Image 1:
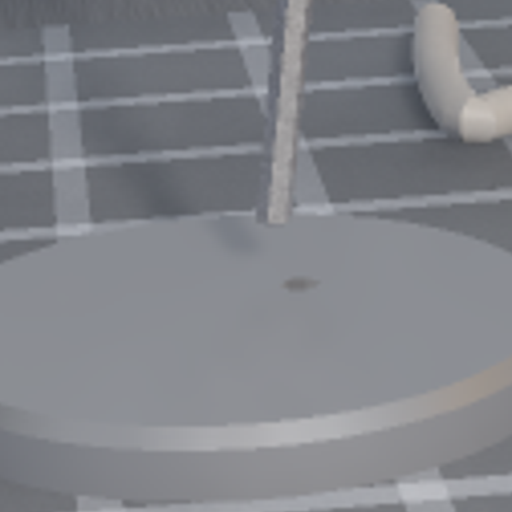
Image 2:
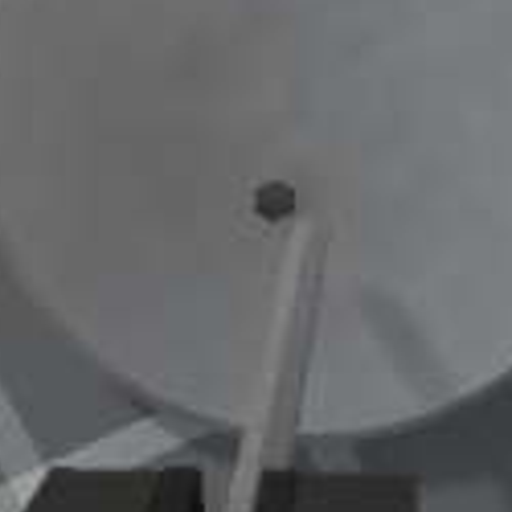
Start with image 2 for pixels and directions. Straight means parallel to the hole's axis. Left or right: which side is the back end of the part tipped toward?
Left

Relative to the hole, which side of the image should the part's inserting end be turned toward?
Left

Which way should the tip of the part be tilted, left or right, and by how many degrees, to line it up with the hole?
Left, 6.8 degrees

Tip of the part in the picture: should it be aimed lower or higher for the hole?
lower

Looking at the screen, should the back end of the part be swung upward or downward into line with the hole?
upward

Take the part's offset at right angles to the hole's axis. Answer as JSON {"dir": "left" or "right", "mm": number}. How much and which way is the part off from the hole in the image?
{"dir": "right", "mm": 3}

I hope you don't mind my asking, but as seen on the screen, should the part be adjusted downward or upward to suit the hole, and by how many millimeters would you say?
Upward, 2 mm

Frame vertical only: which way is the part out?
Toward the bottom
